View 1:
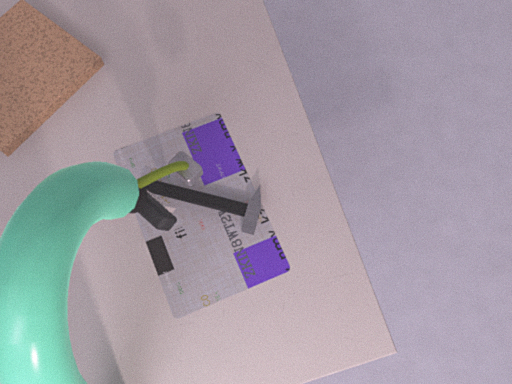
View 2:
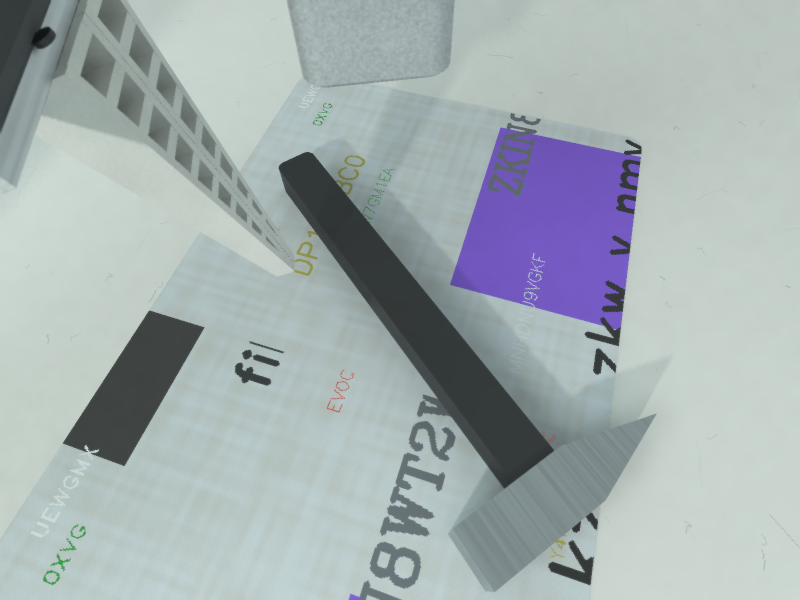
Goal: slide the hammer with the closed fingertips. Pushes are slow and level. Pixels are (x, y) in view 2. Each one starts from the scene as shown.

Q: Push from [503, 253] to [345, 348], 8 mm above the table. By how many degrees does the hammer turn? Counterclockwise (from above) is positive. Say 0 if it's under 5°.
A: 30

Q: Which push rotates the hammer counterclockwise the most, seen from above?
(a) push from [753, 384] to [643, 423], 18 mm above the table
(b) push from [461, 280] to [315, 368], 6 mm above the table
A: (b)

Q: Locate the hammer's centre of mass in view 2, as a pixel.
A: [521, 469]

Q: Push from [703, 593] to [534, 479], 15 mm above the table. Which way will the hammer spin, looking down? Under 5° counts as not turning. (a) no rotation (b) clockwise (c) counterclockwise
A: a

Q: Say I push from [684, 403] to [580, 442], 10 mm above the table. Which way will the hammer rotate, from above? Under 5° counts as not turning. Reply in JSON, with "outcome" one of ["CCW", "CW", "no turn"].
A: {"outcome": "no turn"}

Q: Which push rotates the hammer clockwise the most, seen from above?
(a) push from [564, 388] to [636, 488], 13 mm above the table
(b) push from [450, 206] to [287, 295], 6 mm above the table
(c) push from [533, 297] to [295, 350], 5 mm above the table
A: (a)
